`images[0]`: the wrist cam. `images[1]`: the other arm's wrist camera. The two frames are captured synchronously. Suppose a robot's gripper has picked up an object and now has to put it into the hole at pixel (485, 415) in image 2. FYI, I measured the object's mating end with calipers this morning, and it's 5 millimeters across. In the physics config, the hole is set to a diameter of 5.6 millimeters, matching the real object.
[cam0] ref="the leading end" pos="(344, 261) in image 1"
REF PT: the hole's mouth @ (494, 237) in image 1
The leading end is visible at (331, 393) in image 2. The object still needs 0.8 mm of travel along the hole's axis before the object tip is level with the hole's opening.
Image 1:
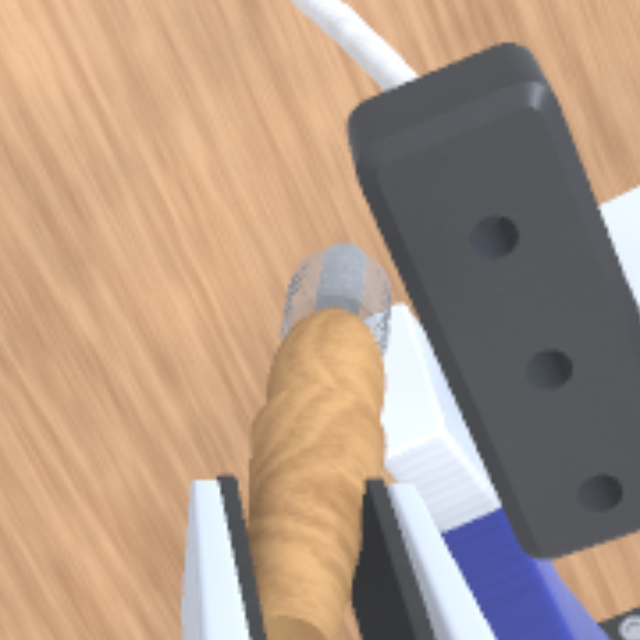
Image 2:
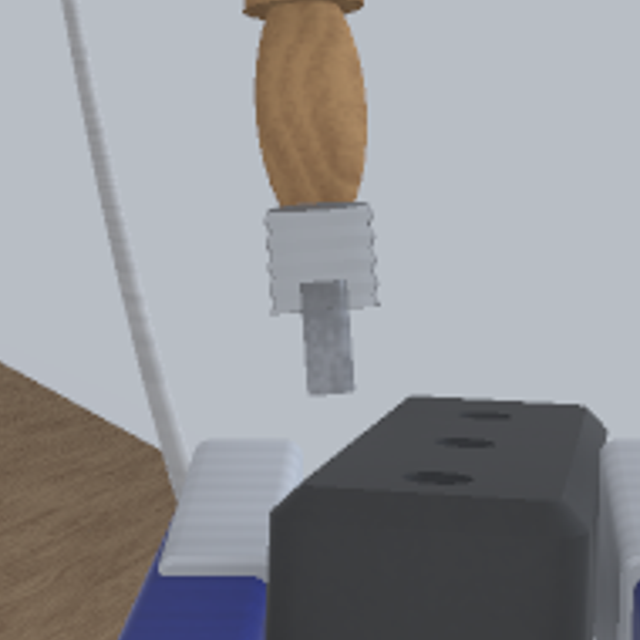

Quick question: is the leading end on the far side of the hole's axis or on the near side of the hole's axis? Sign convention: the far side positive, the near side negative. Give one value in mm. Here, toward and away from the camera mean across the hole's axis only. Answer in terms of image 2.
7.0

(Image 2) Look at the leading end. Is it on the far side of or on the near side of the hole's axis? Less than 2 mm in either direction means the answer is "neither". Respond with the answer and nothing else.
Far side

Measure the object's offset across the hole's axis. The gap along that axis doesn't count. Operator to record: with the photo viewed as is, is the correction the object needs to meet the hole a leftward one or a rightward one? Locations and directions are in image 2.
Rightward

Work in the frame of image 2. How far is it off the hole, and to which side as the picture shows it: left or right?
16.1 mm to the left

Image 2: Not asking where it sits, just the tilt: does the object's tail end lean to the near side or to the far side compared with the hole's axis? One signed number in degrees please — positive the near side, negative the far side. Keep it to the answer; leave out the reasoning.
-4

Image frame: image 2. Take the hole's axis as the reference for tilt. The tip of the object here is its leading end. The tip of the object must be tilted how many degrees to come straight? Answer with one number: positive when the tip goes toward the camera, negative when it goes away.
-4°

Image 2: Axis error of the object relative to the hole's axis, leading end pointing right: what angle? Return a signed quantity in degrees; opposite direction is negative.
7
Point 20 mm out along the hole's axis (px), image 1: (523, 315)
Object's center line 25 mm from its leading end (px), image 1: (329, 361)
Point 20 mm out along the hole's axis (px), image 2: (493, 219)
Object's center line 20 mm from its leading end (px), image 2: (318, 206)
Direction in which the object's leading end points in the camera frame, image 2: [0.08, 0.99, -0.13]
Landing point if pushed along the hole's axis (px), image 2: (331, 401)
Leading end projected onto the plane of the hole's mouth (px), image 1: (344, 258)
